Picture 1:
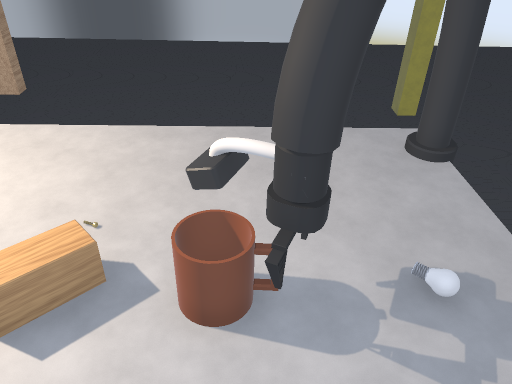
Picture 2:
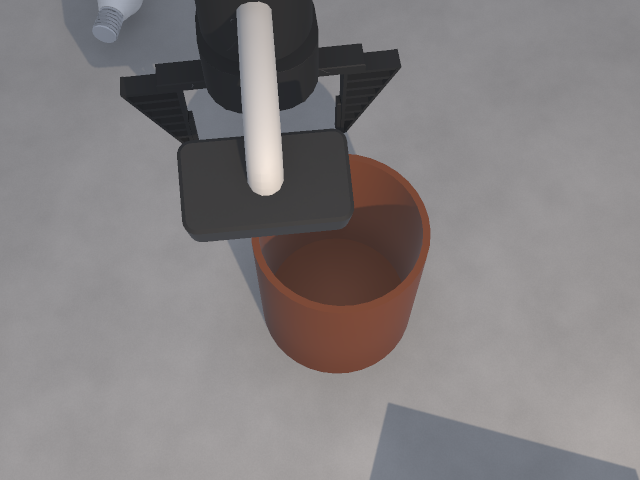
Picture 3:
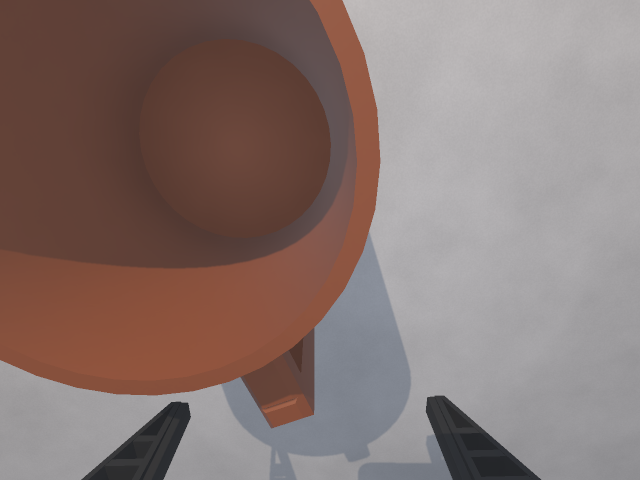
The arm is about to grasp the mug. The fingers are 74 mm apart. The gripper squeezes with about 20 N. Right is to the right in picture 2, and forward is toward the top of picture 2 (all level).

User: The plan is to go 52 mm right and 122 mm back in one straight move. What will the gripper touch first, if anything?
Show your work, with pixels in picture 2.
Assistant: Path of the gripper's tip: (267, 136) to (370, 352)
Height above the table: 61 mm to 61 mm
After 39 mm, a finger hits the mug at (376, 149).
Answer: The mug
